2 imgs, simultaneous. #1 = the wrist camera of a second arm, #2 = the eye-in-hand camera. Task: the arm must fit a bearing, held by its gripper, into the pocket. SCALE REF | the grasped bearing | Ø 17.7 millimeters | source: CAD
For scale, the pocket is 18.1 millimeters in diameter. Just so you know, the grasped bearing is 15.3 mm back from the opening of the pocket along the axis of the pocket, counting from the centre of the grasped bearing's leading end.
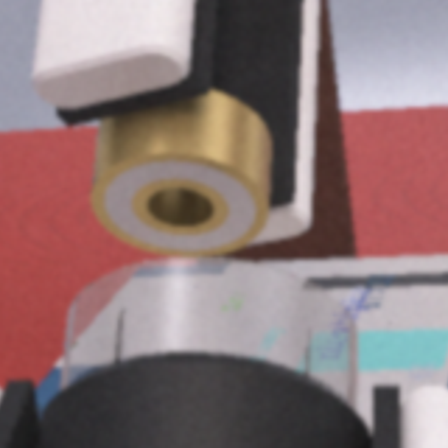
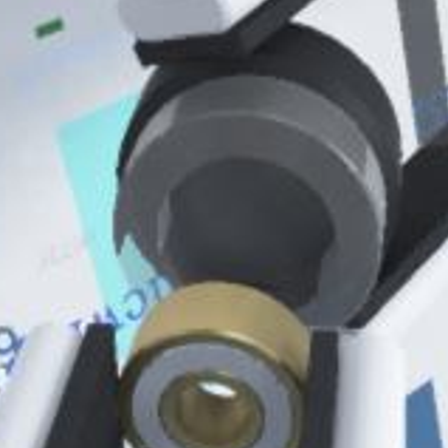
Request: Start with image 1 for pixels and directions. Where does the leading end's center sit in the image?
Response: (180, 207)
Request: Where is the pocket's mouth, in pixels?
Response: (214, 331)
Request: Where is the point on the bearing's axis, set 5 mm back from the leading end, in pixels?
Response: (183, 166)
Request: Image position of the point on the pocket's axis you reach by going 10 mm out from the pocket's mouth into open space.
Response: (220, 241)
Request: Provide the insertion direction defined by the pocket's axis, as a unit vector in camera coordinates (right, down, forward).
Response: [-0.01, 0.92, -0.38]
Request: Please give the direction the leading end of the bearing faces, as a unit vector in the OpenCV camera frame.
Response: [-0.01, 0.91, -0.41]
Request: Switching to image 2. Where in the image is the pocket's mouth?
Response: (246, 242)
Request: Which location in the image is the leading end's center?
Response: (224, 365)
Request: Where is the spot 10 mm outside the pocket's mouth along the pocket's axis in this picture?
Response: (235, 290)
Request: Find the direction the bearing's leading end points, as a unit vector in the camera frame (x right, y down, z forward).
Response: [0.06, -0.61, 0.79]
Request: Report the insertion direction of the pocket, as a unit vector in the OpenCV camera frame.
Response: [0.04, -0.59, 0.80]
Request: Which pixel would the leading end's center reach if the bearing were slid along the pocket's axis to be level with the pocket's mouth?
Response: (242, 286)
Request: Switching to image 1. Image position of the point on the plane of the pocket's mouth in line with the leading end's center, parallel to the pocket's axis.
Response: (170, 343)
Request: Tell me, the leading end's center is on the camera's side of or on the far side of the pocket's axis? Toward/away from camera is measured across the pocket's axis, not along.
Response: far side
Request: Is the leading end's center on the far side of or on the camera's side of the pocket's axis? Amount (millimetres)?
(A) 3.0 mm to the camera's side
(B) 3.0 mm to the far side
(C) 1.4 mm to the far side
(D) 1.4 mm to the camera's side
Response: B
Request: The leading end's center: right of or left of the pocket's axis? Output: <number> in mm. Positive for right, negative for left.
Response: -4.1
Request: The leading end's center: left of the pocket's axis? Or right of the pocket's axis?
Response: left
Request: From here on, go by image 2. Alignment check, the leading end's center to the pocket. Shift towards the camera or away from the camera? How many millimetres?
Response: towards, 5.0 mm
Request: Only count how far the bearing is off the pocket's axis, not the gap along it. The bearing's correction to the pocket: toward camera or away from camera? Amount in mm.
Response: Toward camera, 5.0 mm.
